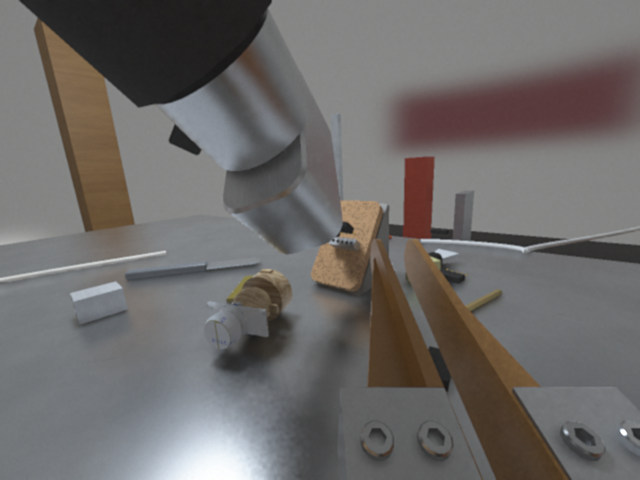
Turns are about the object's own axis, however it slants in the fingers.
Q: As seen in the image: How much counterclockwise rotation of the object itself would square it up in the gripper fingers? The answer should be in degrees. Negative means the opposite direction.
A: 29

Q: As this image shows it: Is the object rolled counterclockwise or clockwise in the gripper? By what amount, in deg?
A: 29 degrees clockwise

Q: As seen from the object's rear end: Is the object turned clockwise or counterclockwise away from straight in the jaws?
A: Clockwise

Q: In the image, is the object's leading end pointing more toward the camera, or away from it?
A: Away
